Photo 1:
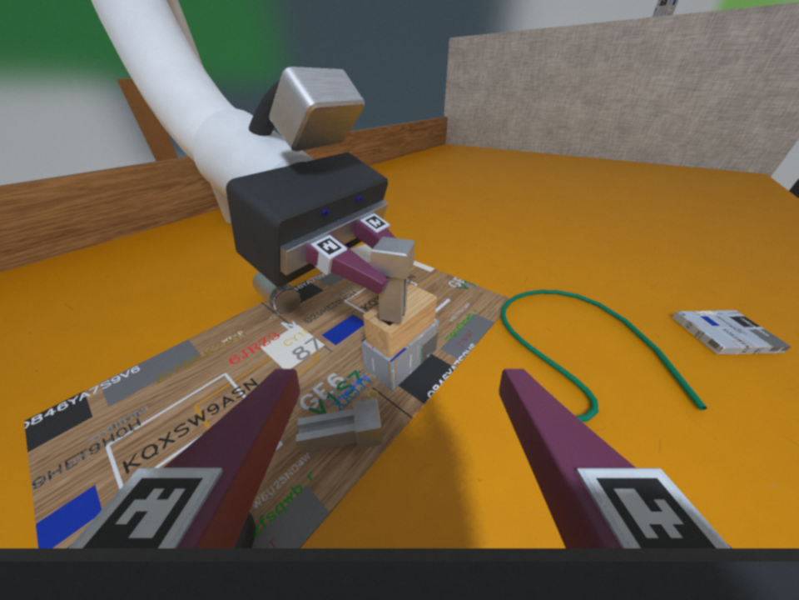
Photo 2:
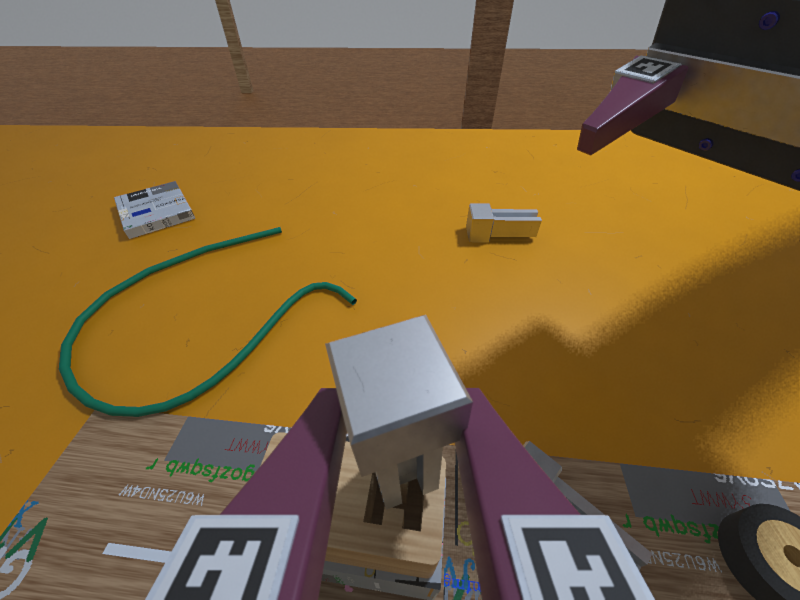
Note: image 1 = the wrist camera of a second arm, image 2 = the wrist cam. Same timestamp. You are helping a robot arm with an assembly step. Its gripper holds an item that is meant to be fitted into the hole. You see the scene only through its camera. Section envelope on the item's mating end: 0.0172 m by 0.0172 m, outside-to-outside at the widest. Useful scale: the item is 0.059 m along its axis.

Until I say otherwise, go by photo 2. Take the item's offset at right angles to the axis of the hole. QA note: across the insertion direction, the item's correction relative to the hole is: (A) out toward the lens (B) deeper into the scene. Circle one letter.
A
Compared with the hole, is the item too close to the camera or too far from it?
Too far
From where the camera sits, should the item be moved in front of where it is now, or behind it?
in front
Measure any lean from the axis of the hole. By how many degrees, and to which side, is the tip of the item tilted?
2° to the right
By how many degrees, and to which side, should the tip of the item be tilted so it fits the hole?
2° to the left
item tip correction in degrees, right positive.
-2
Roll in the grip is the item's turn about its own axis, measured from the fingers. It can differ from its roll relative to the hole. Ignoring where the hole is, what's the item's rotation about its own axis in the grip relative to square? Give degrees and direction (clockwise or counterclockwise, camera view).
19° counterclockwise
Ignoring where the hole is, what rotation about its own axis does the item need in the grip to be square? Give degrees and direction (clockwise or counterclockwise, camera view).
19° clockwise
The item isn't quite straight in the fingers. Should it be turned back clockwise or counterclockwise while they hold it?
It should be turned back clockwise, 19 degrees.
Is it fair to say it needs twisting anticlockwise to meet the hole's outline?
No
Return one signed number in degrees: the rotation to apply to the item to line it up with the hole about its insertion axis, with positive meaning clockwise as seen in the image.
27
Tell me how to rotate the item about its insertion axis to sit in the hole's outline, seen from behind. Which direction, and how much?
Clockwise, 27 degrees
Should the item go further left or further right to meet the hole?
left
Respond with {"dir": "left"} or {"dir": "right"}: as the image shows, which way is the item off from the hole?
{"dir": "right"}
